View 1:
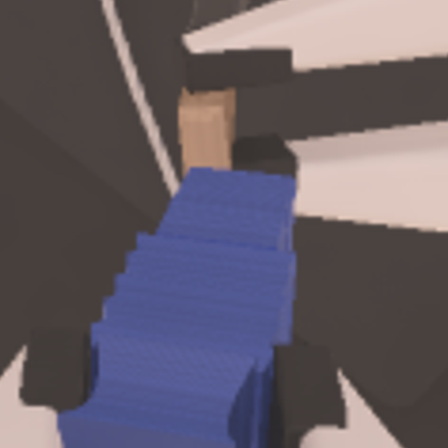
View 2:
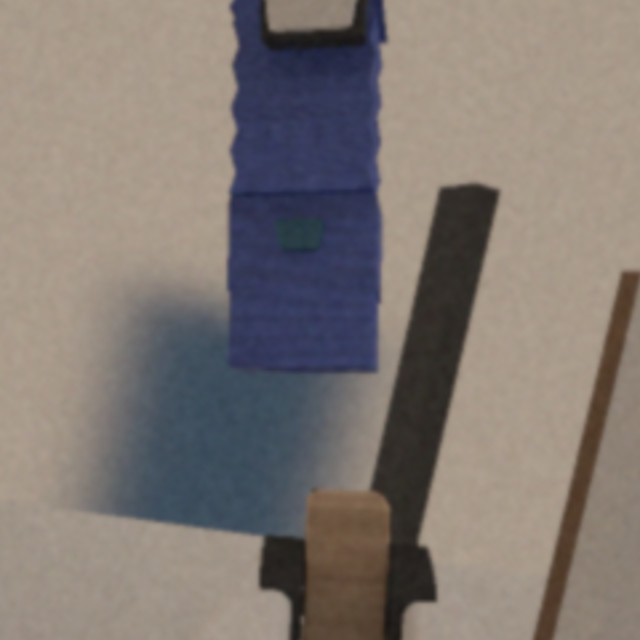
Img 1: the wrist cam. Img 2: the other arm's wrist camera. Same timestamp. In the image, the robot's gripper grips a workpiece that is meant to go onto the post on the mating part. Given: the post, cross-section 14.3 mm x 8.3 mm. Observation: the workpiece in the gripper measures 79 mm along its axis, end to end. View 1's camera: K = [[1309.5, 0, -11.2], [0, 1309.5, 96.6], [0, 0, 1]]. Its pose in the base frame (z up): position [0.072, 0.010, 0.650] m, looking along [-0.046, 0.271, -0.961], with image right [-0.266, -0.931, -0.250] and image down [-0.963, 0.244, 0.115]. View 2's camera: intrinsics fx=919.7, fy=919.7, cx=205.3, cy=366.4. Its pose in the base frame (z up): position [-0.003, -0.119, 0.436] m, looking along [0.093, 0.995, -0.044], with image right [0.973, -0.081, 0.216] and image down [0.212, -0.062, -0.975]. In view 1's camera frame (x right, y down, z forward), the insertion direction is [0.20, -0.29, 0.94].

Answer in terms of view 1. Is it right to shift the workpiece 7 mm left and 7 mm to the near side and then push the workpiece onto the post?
No. Swing the workpiece's tail end 7 degrees right and 2 degrees to the near side, pivoting on its leading end. Turn it 8 degrees counterclockwise, as seen from its tail end. Then make that move, and guide it straight on.

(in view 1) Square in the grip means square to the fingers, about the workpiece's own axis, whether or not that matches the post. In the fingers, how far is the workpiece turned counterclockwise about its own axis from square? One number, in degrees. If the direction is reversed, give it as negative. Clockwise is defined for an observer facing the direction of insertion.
+1
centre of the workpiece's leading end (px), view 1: x=237, y=236
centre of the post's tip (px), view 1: x=203, y=148
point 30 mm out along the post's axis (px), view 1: x=195, y=209
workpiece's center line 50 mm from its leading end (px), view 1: x=186, y=391
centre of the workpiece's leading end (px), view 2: x=305, y=370
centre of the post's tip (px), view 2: x=347, y=492
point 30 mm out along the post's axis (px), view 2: x=354, y=324
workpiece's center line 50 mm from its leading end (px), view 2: x=310, y=84
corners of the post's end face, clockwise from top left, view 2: x=312, y=487, x=381, y=490, x=384, y=497, x=313, y=494
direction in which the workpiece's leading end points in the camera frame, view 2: [-0.03, 1.00, -0.06]
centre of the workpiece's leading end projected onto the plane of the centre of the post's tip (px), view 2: x=300, y=496
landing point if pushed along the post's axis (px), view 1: x=240, y=189
